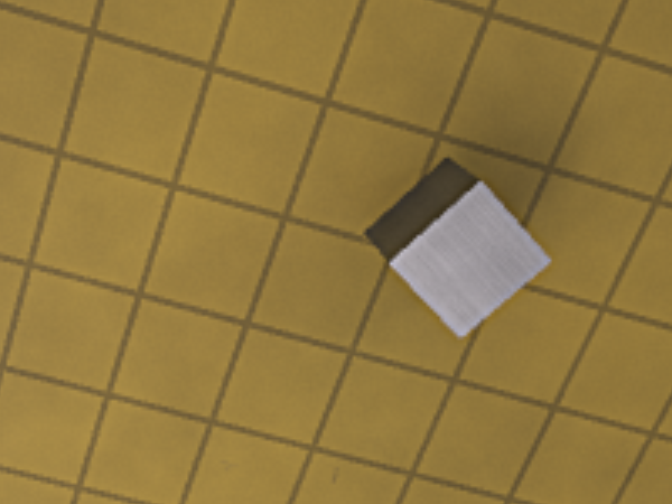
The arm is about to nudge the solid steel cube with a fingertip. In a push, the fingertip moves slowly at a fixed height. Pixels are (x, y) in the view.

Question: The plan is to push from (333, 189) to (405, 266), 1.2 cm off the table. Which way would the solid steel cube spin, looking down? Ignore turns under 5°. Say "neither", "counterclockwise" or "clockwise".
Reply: counterclockwise
